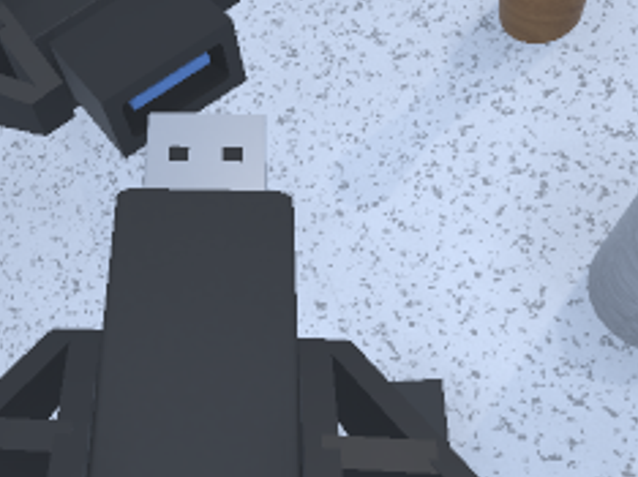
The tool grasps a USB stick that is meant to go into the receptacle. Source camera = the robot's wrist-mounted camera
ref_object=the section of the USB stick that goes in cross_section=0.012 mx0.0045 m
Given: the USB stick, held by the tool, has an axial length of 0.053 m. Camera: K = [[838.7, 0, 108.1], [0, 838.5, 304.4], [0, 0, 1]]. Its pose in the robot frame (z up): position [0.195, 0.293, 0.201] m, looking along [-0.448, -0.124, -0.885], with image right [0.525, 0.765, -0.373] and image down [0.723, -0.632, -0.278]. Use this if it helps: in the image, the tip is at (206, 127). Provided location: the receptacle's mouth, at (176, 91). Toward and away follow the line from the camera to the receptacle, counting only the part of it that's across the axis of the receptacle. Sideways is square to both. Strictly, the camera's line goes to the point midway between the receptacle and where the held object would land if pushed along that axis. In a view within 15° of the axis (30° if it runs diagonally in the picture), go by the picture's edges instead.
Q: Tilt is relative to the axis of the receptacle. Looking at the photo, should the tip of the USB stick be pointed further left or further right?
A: It should be pointed further left.
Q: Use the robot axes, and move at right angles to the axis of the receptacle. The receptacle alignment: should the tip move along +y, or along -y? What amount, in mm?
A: +y, 0.1 mm
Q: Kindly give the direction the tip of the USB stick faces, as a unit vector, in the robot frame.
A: [-0.80, 0.54, -0.25]
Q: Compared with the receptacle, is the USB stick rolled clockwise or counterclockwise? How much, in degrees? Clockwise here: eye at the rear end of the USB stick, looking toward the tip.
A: Clockwise, 14°
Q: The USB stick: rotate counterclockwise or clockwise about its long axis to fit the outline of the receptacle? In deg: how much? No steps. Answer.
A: Counterclockwise, 14°
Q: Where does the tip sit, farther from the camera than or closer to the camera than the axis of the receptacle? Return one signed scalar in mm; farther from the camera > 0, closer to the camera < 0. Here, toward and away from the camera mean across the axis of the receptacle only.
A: 1.8
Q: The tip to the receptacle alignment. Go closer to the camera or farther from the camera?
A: Closer
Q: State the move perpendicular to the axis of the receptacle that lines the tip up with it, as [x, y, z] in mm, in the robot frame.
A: [-0.3, 0.1, 1.8]
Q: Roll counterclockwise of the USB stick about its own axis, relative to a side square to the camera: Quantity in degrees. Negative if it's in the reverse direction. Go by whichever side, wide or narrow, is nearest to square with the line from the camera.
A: 0
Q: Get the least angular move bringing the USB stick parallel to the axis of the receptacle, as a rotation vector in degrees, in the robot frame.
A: [-6, 6, 32]
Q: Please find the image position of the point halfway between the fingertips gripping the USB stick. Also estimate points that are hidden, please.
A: (198, 353)
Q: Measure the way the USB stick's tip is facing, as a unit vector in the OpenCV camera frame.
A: [0.09, -0.85, 0.51]
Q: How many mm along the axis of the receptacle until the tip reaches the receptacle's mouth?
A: 5.0 mm
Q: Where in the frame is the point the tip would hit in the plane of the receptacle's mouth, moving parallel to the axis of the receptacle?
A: (182, 102)
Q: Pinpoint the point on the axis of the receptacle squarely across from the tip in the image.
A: (200, 116)
